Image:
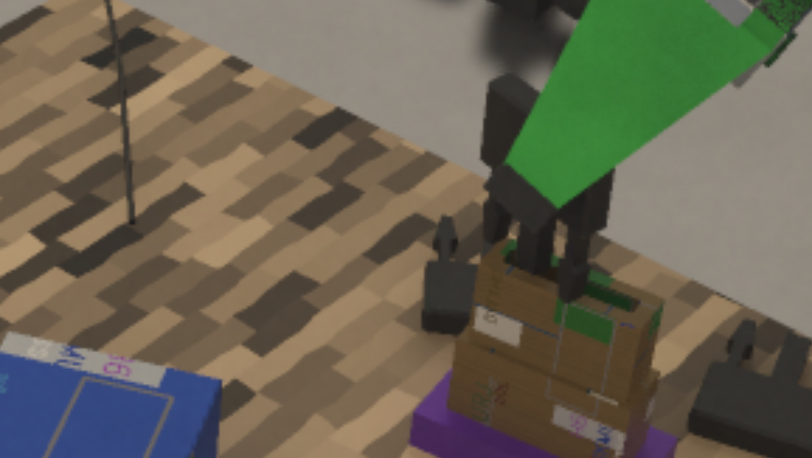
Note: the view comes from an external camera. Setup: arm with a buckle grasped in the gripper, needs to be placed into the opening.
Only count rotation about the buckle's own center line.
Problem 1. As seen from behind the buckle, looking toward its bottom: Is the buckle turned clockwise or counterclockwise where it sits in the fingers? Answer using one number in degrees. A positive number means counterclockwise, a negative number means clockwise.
-23

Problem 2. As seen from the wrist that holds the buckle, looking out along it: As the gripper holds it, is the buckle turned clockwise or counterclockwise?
clockwise

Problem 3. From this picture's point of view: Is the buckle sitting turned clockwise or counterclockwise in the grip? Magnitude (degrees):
clockwise, 23°

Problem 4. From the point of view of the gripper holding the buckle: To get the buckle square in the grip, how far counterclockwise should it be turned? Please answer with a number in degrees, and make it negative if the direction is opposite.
23
